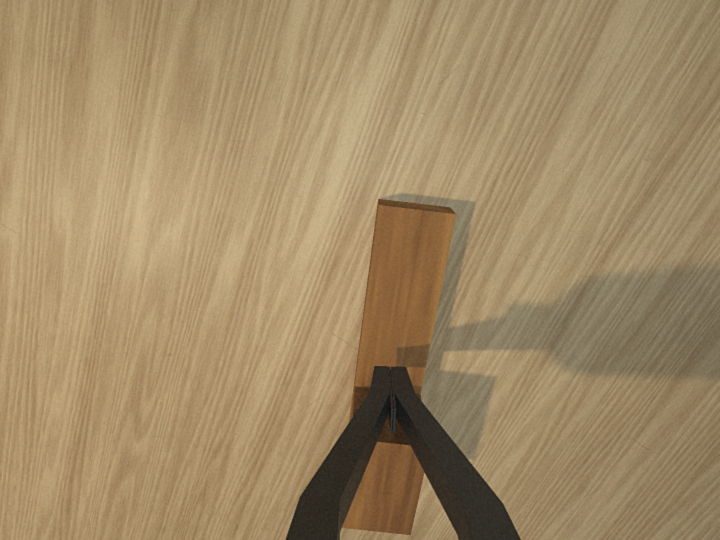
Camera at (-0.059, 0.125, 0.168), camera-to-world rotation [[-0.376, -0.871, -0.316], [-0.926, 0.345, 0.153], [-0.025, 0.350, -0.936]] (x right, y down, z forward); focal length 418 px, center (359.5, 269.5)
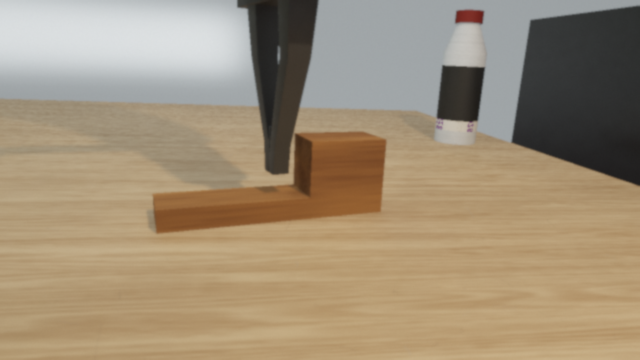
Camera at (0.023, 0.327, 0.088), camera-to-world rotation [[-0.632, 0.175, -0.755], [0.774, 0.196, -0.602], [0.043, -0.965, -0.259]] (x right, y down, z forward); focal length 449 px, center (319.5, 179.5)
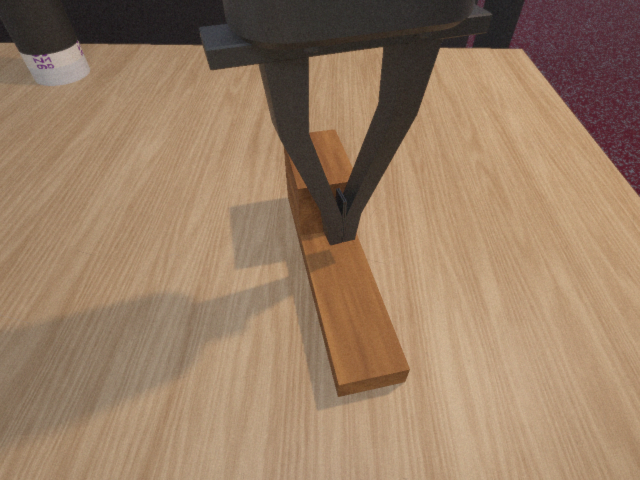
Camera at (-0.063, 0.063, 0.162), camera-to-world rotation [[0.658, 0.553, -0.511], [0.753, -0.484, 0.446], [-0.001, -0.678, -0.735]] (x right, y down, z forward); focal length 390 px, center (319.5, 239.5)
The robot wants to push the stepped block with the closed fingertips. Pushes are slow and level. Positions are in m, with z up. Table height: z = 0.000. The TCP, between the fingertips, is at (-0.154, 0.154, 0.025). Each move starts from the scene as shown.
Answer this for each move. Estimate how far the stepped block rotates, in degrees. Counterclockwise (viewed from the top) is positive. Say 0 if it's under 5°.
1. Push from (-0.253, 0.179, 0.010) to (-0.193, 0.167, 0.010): 0
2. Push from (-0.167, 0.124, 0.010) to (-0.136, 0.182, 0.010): 51
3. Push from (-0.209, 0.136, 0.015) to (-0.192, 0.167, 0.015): -17
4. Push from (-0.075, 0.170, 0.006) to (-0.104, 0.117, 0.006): -17
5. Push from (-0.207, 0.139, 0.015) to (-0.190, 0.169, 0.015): -20
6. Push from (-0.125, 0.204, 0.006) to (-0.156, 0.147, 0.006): -28
